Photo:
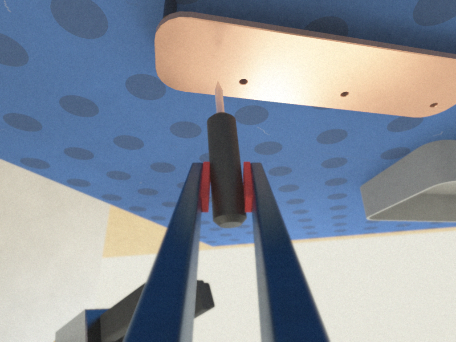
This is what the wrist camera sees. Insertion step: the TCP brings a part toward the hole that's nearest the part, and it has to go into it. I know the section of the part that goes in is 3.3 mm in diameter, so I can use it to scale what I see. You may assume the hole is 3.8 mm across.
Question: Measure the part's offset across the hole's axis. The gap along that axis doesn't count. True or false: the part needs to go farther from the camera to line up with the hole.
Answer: True
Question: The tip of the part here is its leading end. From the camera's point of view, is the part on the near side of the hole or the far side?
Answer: The near side.
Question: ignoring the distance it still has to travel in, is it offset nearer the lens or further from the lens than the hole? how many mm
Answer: nearer the lens, 11.6 mm
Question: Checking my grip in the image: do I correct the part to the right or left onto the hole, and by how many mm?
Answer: Right, 11.5 mm
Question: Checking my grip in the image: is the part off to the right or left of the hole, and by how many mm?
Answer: Left, 11.5 mm
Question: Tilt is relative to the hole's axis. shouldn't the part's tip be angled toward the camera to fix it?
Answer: yes
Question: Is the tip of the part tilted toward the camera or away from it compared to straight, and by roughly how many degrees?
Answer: Away from the camera, 2°
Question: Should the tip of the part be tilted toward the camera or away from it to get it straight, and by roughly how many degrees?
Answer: Toward the camera, 2°
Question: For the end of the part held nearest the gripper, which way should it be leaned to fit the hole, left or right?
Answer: left
